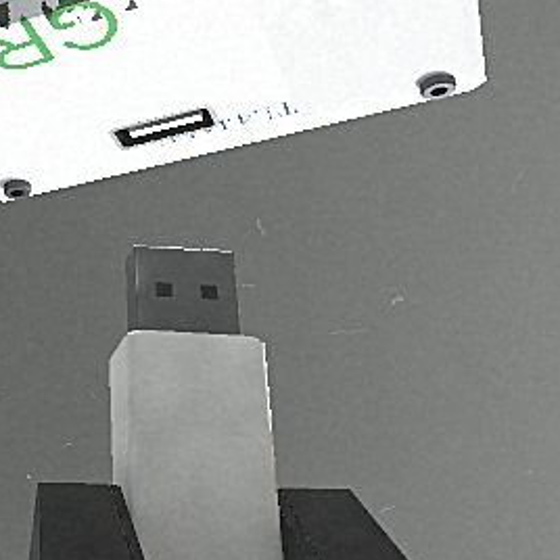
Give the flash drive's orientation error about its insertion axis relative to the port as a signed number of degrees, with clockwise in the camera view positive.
30°

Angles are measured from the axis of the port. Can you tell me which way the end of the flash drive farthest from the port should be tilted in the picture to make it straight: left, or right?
Right

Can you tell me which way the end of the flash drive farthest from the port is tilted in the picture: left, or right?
Left

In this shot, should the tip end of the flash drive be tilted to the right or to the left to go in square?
It should be tilted to the left.

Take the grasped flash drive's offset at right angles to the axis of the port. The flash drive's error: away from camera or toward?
Toward the camera.
